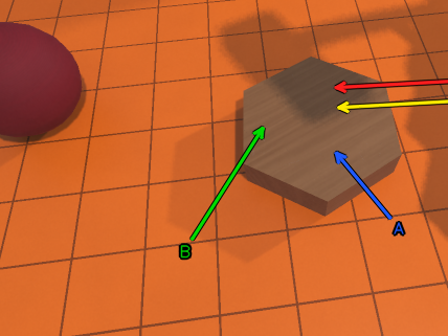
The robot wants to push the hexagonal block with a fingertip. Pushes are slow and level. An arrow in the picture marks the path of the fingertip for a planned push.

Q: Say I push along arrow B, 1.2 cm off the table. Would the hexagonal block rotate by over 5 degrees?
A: Yes.
